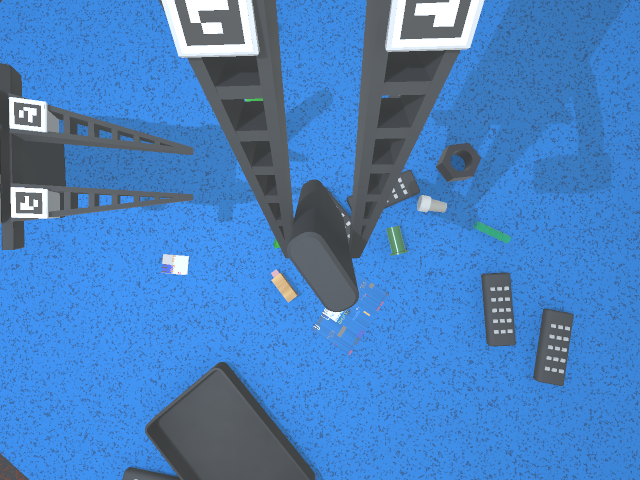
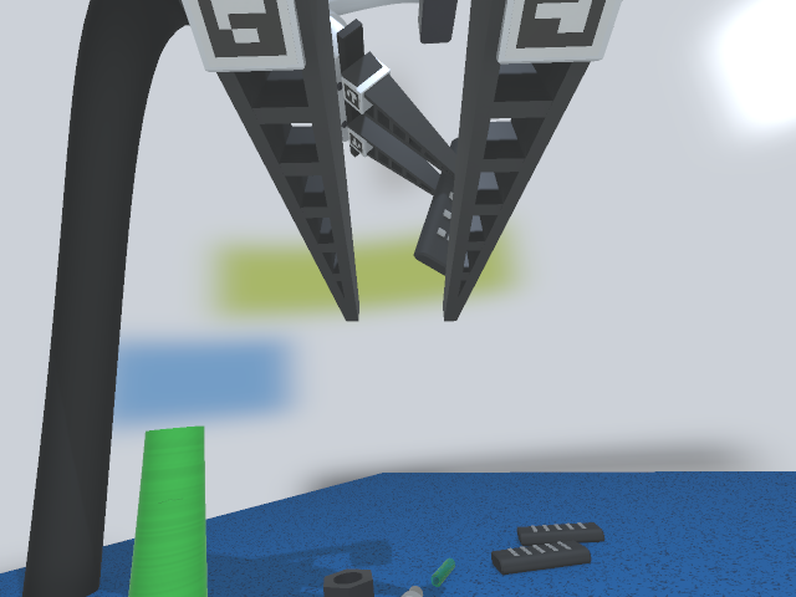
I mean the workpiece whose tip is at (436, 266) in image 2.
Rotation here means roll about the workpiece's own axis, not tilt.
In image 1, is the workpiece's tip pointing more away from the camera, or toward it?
away

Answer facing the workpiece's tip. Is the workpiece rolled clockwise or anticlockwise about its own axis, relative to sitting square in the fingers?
clockwise

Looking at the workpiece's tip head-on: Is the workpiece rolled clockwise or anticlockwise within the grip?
clockwise
